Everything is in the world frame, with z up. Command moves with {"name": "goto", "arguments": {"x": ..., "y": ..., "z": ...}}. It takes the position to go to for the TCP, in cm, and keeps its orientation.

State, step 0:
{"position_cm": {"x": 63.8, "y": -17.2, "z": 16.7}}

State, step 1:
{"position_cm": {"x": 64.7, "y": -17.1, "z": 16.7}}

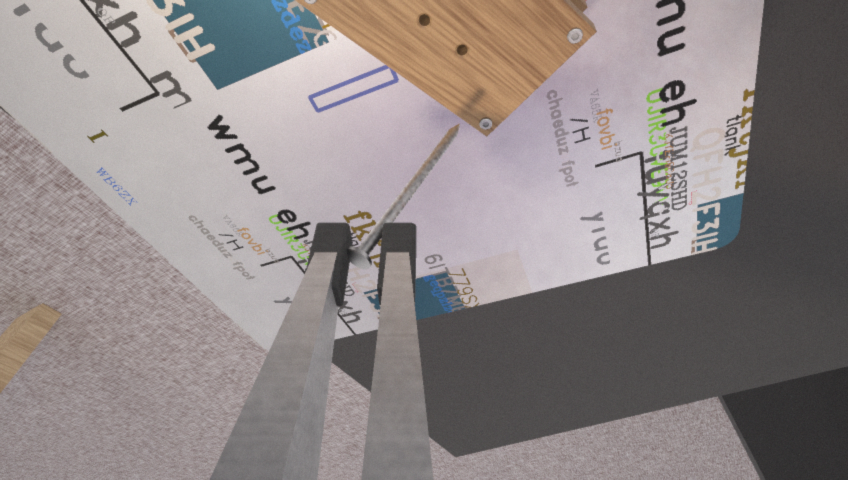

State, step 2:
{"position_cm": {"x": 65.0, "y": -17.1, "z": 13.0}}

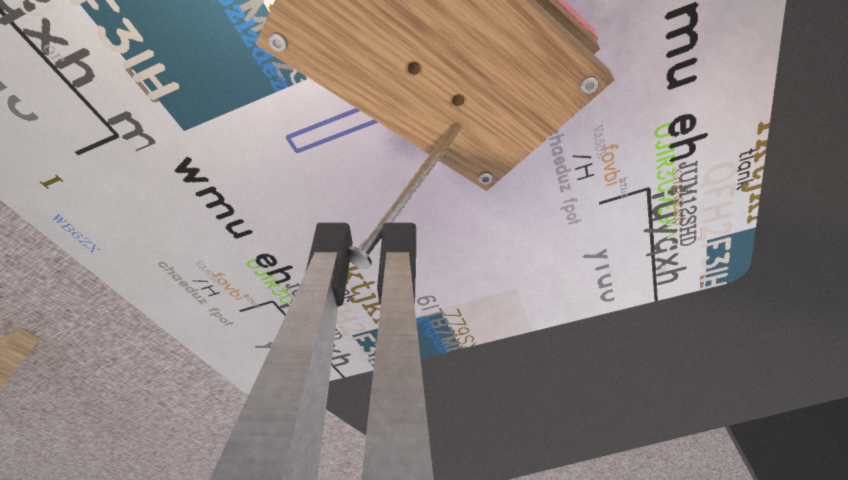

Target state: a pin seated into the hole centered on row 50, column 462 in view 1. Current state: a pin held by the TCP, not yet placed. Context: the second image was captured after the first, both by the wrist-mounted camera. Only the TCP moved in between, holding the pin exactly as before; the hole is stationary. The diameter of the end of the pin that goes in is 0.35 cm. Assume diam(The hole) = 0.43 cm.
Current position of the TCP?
{"x": 65.0, "y": -17.1, "z": 13.0}

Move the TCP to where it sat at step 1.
{"name": "goto", "arguments": {"x": 64.7, "y": -17.1, "z": 16.7}}
